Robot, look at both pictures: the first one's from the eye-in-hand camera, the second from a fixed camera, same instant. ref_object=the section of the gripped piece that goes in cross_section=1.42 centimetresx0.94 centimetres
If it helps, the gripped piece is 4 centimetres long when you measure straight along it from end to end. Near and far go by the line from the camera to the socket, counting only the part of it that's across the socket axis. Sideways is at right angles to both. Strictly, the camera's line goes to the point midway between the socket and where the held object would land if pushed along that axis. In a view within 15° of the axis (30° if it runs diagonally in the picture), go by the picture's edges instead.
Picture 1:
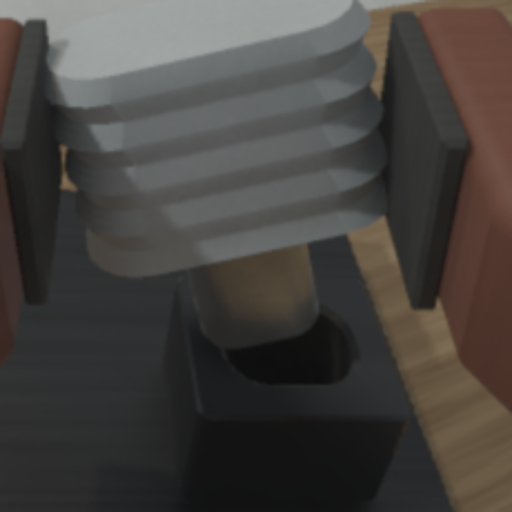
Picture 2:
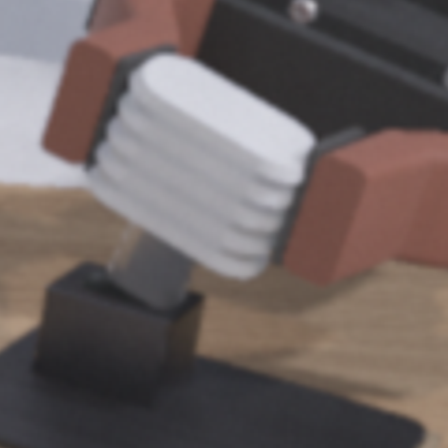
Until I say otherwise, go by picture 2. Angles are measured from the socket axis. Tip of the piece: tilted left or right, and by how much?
Left by 13°

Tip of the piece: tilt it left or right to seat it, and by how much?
Right by 13°

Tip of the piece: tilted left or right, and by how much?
Left by 13°

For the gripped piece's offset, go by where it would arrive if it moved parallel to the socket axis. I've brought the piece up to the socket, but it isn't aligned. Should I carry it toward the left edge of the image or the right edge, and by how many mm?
The left edge, 2.9 mm

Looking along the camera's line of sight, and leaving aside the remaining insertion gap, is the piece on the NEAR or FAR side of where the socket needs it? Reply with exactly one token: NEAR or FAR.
NEAR

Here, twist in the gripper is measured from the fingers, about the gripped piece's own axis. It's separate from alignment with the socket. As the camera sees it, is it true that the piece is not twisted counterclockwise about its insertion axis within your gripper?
No

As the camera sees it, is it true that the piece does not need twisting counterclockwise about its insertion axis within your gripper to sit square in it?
Yes

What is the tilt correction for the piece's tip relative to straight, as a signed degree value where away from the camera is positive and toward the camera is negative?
-16°

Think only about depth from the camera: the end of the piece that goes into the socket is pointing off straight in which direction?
Away from the camera
